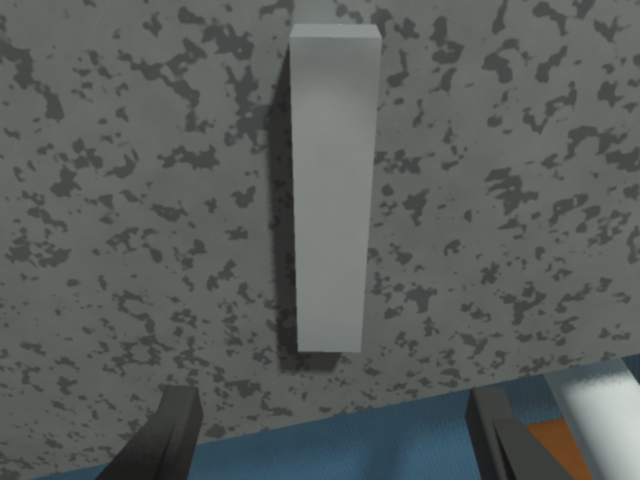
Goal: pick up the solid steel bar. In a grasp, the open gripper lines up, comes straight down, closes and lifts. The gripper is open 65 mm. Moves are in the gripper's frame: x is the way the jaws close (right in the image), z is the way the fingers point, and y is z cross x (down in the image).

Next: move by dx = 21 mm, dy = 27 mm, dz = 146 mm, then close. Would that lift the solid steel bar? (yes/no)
no
